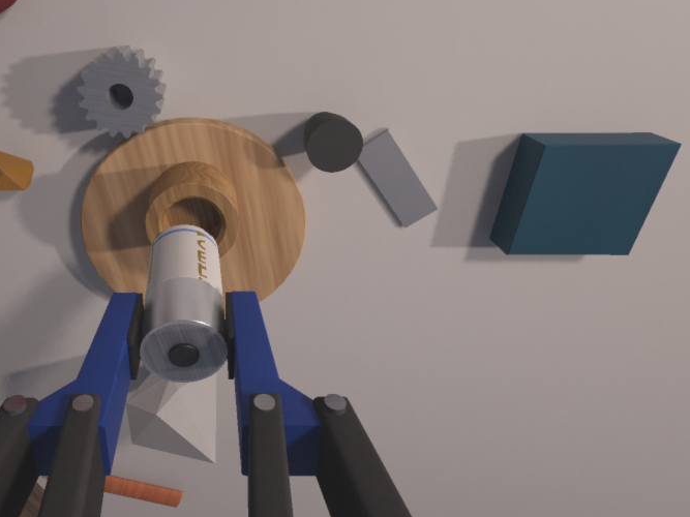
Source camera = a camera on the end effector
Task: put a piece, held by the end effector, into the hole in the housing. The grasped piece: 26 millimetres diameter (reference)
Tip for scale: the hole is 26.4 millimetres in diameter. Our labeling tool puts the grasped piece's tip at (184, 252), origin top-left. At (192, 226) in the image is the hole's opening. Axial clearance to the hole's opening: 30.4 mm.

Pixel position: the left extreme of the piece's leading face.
(150, 251)

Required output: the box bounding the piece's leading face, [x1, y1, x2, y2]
[150, 224, 217, 279]

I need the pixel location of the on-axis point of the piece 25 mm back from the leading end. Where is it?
(184, 296)

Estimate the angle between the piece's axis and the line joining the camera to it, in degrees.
36°

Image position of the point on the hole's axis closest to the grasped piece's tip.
(189, 264)

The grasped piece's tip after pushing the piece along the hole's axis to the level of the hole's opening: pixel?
(187, 215)

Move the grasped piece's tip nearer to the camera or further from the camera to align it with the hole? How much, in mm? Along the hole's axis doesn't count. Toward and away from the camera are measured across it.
Further, 5 mm

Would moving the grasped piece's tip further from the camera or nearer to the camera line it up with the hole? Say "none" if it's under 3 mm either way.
Further

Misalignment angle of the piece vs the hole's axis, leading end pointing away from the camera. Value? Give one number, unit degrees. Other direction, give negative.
-3
